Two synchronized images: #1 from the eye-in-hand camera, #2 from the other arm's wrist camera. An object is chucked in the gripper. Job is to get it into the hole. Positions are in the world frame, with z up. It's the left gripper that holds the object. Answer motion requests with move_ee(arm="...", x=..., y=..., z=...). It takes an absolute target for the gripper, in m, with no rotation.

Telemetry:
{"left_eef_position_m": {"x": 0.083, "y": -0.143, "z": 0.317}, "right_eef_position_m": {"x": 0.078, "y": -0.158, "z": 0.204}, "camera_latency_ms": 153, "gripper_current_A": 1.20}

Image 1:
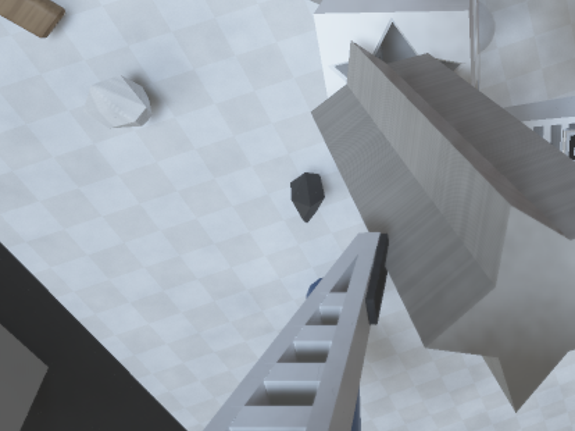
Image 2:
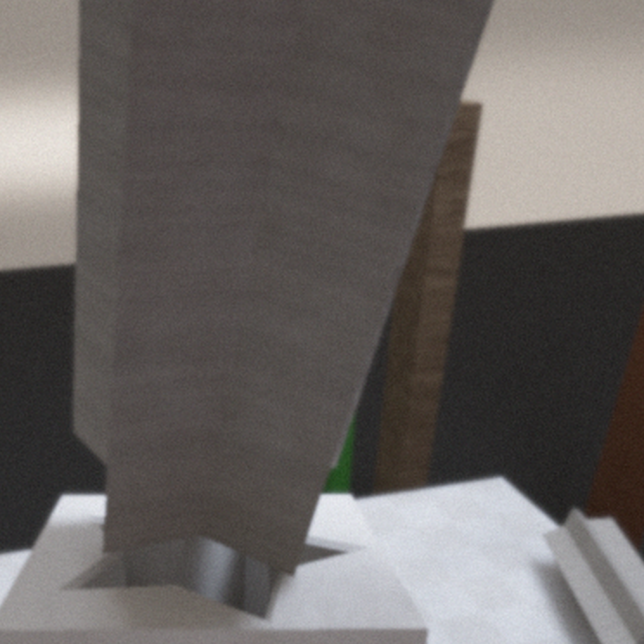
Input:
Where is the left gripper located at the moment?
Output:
{"x": 0.083, "y": -0.143, "z": 0.317}
